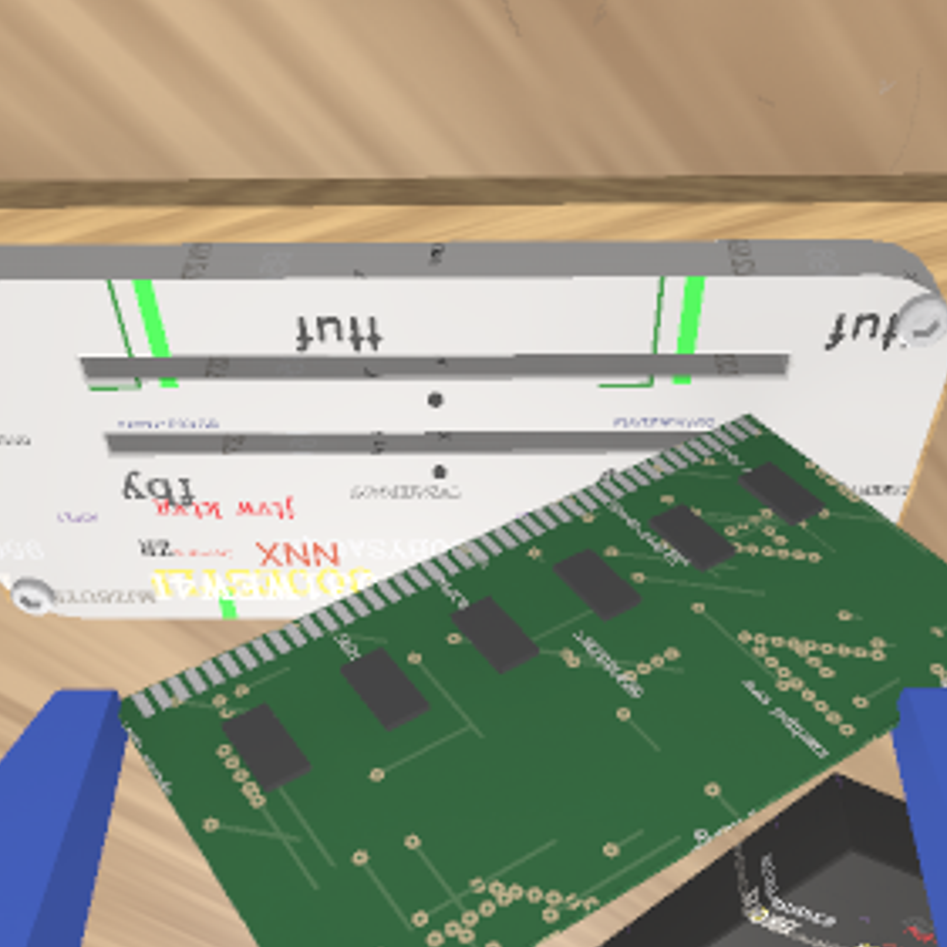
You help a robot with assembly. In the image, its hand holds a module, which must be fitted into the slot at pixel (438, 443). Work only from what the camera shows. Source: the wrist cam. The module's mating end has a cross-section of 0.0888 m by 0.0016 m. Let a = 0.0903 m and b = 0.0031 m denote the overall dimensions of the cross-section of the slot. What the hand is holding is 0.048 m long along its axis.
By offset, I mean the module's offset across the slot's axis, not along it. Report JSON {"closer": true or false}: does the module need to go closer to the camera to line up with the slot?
{"closer": false}
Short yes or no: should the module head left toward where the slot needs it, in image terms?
Yes
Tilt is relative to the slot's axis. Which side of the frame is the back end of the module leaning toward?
Right
